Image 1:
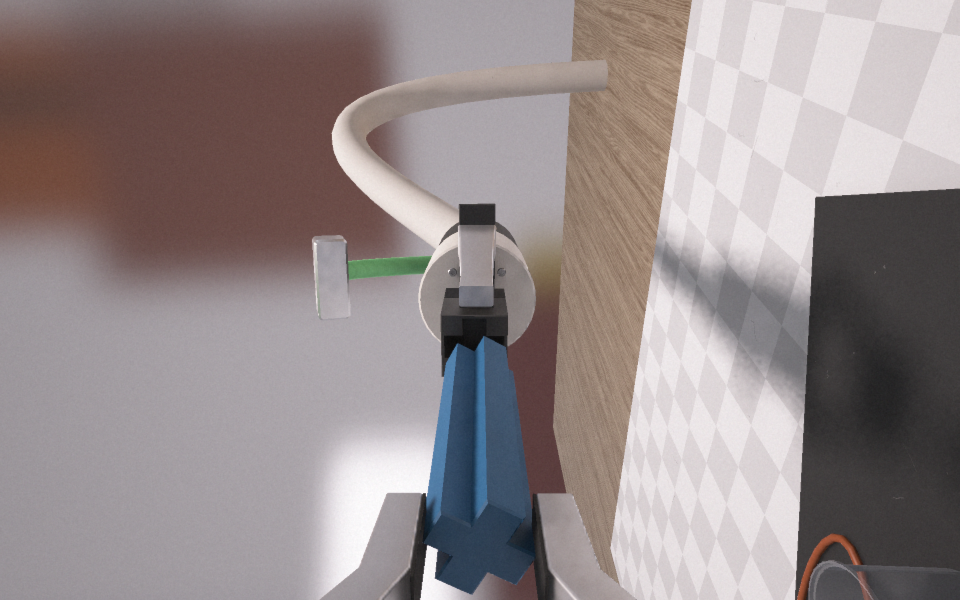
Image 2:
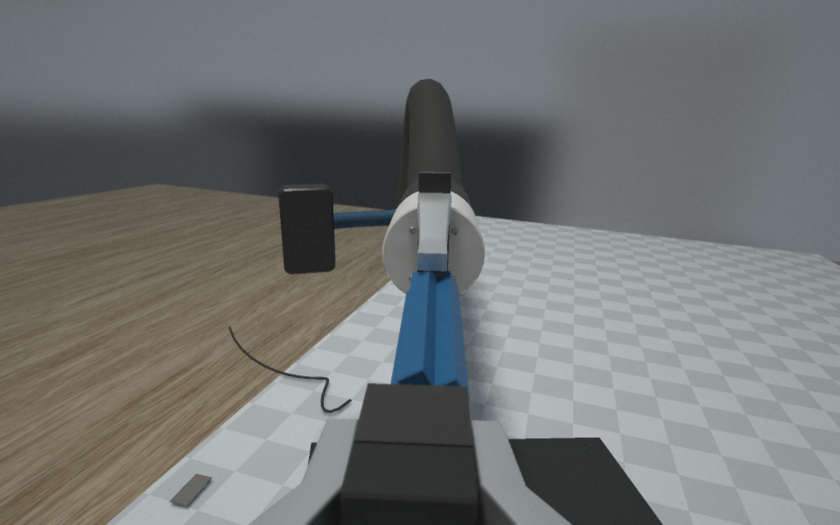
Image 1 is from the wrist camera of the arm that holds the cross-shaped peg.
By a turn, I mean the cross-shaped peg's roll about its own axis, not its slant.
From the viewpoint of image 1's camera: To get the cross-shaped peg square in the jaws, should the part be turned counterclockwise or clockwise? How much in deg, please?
counterclockwise, 29°
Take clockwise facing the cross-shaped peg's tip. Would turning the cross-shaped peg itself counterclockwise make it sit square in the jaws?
no
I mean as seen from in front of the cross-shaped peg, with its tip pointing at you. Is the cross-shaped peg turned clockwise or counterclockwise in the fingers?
counterclockwise
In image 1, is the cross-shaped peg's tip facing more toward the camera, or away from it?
away
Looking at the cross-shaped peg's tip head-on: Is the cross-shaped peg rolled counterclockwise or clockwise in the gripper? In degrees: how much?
counterclockwise, 29°
